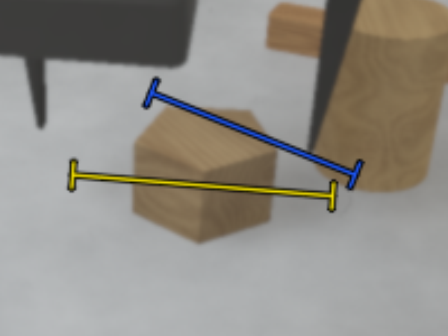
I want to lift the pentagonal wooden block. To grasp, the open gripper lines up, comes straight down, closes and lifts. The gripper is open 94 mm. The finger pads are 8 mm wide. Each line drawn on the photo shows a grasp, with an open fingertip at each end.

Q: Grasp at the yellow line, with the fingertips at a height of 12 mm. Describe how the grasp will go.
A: It's held firmly, and lifts cleanly.
